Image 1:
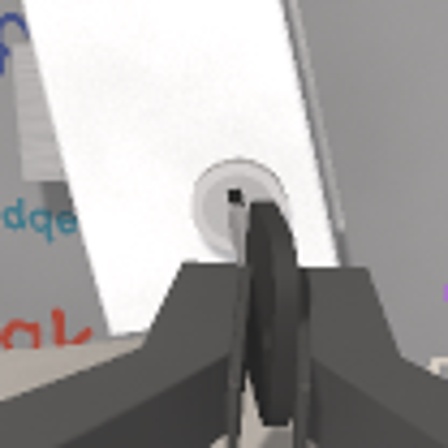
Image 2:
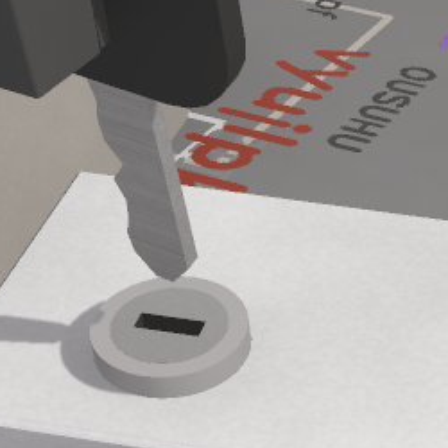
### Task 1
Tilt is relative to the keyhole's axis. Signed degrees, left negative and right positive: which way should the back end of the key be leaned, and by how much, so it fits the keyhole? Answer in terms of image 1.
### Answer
-9.2°

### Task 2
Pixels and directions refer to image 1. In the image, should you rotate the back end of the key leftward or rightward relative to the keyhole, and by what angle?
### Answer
Leftward, 9.2°

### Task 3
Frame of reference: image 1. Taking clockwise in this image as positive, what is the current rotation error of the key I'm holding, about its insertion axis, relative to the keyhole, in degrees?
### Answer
+14.0°

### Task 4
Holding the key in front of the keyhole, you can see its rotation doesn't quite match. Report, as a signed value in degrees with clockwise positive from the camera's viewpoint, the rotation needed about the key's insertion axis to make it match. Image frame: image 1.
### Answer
-14.0 degrees

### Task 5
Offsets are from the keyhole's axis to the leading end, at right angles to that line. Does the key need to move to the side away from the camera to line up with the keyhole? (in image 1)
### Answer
Yes

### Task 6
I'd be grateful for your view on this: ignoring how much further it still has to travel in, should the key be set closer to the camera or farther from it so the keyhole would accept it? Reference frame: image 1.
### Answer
farther

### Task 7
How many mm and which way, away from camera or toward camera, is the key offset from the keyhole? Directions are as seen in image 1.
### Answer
0.9 mm toward the camera.

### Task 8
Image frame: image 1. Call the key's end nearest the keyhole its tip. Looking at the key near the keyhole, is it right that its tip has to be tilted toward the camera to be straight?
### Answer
Yes

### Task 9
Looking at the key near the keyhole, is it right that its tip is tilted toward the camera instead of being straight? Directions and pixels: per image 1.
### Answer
No
